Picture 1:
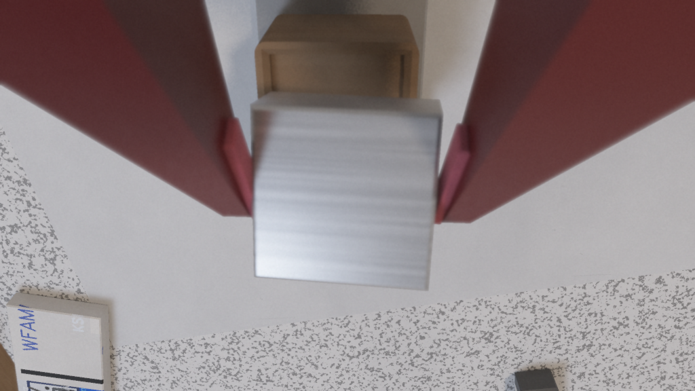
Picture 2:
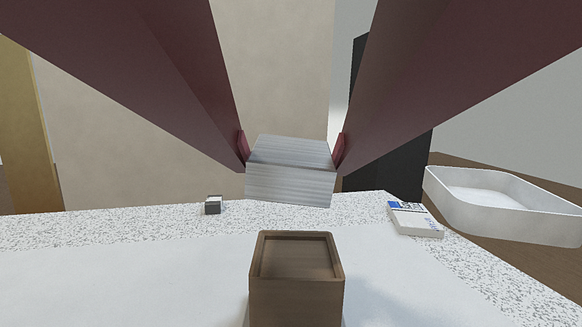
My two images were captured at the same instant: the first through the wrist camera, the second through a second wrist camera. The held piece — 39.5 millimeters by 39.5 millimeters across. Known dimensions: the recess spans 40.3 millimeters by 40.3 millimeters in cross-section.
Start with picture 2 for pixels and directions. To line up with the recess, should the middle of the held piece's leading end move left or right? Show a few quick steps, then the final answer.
Leading end at (288, 184), recess at (296, 251)
Gap along the axis ≈ 41.5 mm
Pushed straight in, it lands at (287, 252)
Its miss has a component of 9.0 px left
Scale that way ≈ 1.73 px/mm
Offset = 9.0 / 1.73 = 5.2 mm
Answer: Right
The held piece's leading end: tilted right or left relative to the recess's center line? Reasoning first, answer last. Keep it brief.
Leading end at (288, 184)
20 mm back along its center line: (292, 149)
If it were straight, that would be at (289, 147)
The difference has a component of 3.7 px right
At about 1.97 px/mm, that's 3.7 / 1.97 = 1.9 mm
Its tail end leans asin(1.9 / 20) = 5° that way, so its leading end points left
Answer: Left
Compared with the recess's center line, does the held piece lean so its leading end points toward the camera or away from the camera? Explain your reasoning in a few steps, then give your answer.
If it were straight, the held piece would be seen about 71° from end-on
It's seen about 61° from end-on
Its tail end leans 71 - 61 = 10° toward the camera, so its leading end points away from the camera
Answer: Away
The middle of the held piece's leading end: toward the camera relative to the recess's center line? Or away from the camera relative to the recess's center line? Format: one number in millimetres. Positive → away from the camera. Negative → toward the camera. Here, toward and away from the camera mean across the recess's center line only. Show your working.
Picture 2: leading end at (288, 184), recess at (296, 251)
Picture 1: leading end at (351, 175), recess at (337, 120)
Let g be the gap along the axis, d the offset away from picture 2's camera, and s the offset to the right in picture 2
s ≈ -5.2 mm
In picture 2 it looks 33.7 mm out along the axis: 0.83 g + 0.55 d + 0.01 s = 33.7
In picture 1 it looks 12.9 mm out along the axis: 0.36 g + 0.93 d + 0.08 s = 12.9
Solving: g = 41.9 mm, d = -1.9 mm
Answer: -1.9
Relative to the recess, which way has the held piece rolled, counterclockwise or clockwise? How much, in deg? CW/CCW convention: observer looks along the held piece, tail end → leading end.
Clockwise, 1 degree
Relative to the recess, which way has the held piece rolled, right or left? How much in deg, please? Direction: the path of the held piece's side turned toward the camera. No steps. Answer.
Left, 1 degree
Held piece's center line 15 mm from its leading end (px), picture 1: (344, 194)
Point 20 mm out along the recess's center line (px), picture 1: (334, 146)
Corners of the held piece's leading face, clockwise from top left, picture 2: (258, 165), (320, 172), (327, 208), (246, 199)
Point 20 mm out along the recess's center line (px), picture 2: (297, 219)
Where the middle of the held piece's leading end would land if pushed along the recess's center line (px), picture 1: (354, 115)
